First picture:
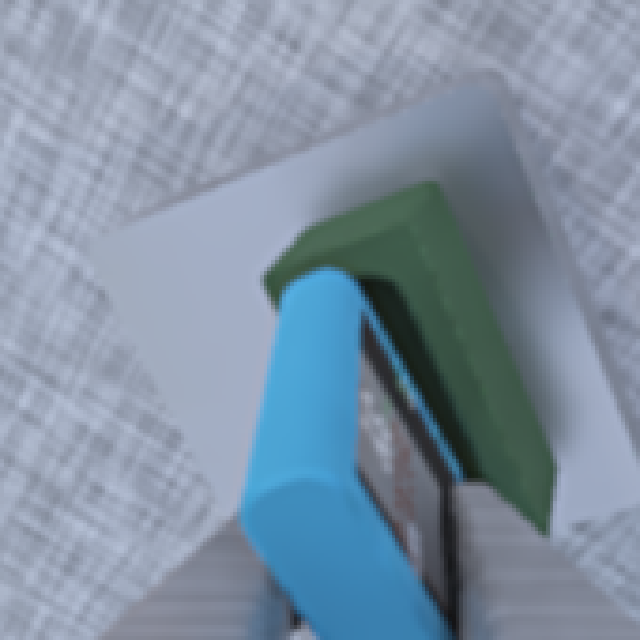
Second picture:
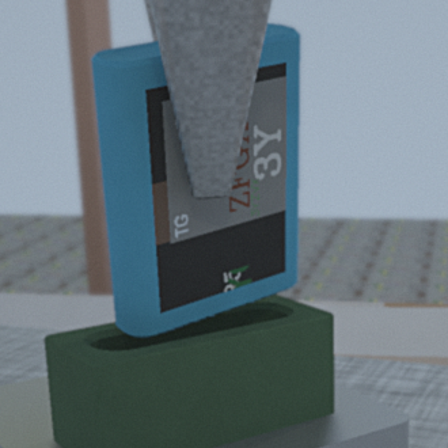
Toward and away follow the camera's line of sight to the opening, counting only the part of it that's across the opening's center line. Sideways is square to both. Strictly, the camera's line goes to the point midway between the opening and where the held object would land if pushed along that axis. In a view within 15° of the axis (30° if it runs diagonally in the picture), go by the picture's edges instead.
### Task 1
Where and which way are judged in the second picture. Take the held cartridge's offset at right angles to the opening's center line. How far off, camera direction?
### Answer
4.8 mm too far from the camera.
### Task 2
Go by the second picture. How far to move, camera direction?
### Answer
4.8 mm toward the camera.
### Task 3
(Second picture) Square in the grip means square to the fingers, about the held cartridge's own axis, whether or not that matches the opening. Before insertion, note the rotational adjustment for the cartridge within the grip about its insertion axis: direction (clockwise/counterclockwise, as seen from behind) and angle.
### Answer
Clockwise, 27°
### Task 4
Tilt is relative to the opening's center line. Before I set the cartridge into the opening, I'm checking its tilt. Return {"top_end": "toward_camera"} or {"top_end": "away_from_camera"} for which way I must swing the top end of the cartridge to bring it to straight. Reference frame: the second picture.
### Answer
{"top_end": "away_from_camera"}
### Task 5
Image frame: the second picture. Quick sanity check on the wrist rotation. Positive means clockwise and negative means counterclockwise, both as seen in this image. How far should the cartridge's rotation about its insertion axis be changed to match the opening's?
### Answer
2°
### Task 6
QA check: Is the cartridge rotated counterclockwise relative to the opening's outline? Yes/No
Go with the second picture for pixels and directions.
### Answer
Yes
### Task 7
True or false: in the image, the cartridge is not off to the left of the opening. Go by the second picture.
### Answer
True
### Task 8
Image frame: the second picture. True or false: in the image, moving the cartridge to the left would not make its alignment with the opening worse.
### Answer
True
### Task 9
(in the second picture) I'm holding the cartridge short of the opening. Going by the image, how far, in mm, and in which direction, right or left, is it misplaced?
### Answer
3.7 mm, right
